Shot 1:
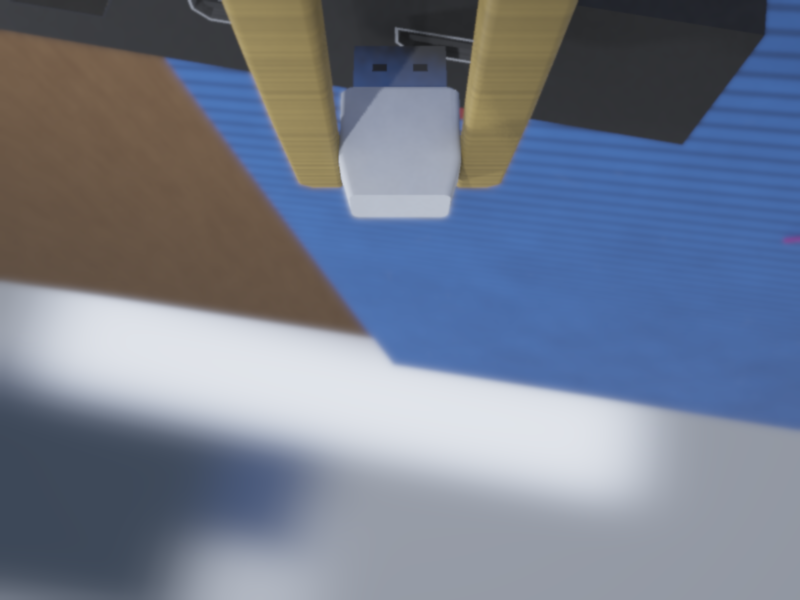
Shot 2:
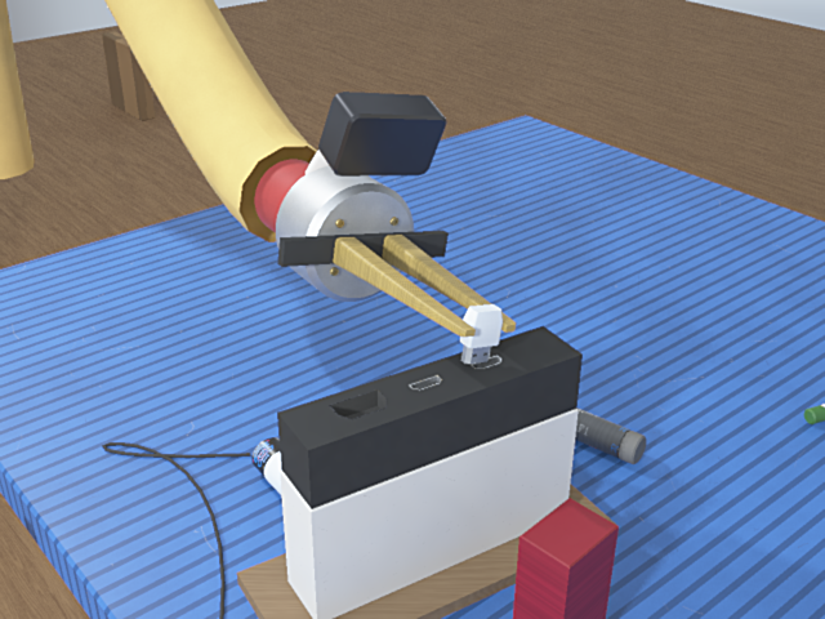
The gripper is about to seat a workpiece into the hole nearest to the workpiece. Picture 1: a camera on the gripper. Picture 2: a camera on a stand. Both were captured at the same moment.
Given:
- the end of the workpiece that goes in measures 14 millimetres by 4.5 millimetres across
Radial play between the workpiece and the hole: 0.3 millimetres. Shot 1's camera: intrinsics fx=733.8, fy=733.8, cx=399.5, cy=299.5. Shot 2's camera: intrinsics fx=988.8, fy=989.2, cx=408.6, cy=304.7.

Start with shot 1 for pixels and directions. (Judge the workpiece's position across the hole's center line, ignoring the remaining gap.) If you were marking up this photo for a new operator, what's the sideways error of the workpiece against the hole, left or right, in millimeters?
Left, 6 mm
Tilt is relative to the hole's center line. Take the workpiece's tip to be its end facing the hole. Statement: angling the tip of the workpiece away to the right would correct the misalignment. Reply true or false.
true
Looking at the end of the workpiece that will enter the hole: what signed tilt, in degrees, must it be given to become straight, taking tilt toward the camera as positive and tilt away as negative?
5°
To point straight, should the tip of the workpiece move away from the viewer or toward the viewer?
toward
